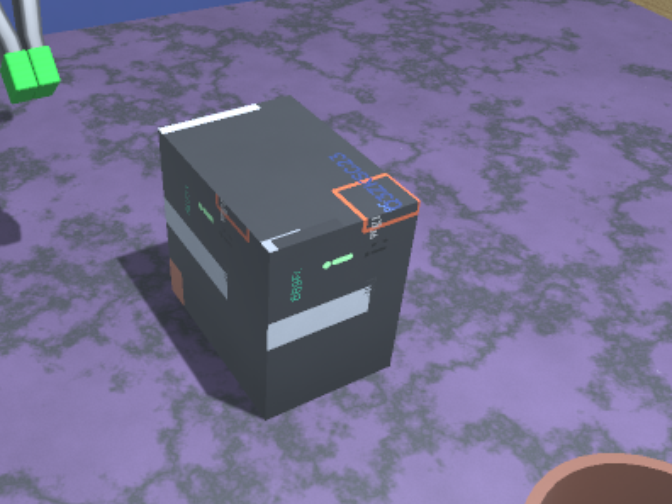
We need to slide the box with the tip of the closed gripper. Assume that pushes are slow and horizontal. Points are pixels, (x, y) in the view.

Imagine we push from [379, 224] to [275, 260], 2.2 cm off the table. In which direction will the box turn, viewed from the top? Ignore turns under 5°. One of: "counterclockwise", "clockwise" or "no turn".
counterclockwise
